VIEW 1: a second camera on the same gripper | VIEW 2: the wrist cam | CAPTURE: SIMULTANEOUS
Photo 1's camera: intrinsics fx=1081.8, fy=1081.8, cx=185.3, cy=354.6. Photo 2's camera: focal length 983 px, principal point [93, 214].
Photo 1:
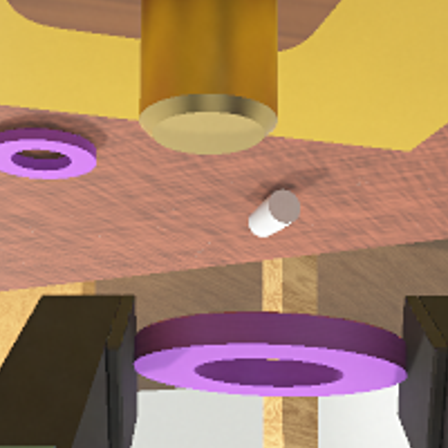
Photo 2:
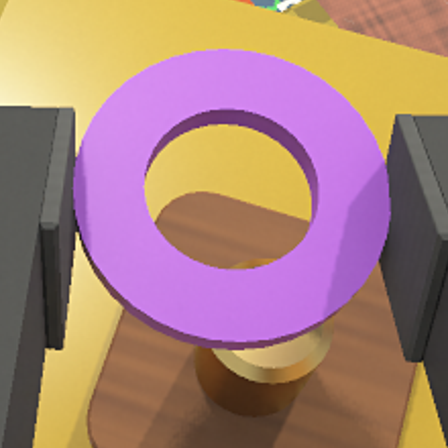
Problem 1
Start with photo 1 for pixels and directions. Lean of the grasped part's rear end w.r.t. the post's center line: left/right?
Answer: left

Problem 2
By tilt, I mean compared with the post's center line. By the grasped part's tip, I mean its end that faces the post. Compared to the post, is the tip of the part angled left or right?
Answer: Right.

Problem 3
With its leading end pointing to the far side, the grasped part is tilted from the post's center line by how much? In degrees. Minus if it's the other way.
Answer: 2

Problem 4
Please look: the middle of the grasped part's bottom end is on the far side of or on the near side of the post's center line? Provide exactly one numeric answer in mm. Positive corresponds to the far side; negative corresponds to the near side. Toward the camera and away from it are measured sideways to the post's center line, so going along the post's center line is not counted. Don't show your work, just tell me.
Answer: 6
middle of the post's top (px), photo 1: [208, 134]
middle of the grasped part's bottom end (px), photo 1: [269, 344]
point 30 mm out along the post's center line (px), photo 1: [206, 327]
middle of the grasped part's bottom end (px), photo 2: [227, 200]
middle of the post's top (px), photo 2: [269, 315]
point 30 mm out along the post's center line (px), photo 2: [298, 247]
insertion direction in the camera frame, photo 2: [0.04, 0.39, 0.92]
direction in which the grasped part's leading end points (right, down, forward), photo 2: [0.00, 0.37, 0.93]
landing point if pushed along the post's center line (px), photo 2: [210, 278]
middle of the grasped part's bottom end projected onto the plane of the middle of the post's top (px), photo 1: [269, 148]
